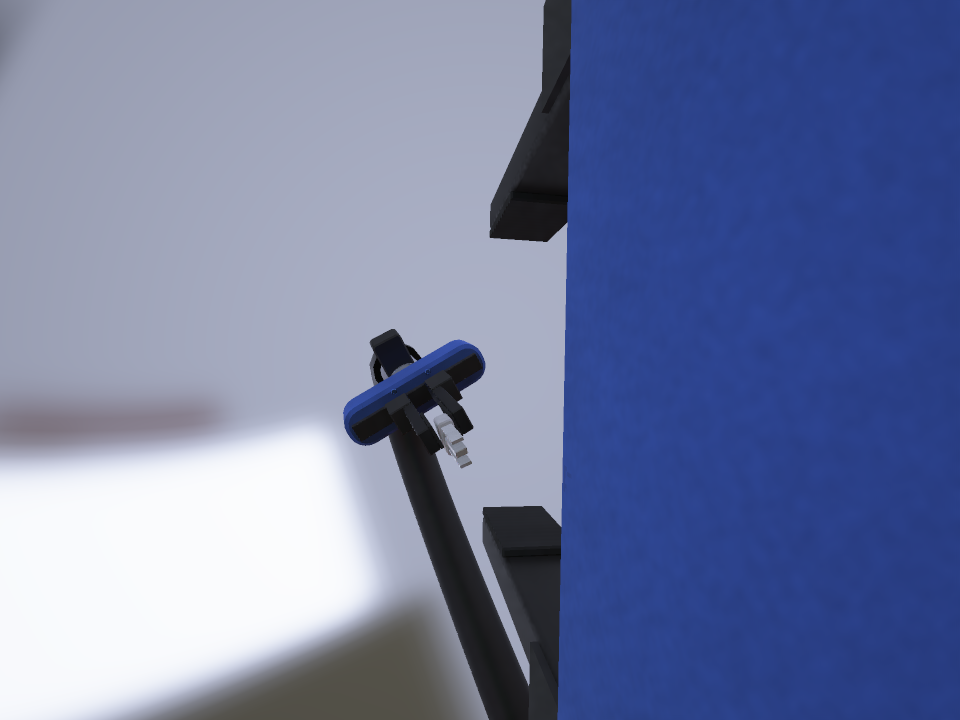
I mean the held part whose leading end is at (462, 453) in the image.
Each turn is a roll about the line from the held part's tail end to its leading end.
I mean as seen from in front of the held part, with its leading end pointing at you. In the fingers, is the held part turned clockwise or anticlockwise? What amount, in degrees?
clockwise, 9.2°
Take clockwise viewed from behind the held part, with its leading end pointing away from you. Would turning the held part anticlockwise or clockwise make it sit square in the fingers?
clockwise
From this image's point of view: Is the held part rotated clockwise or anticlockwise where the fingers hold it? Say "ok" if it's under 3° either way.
clockwise
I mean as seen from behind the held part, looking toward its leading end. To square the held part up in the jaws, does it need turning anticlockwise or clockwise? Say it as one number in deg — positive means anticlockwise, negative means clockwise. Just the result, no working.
-9.2
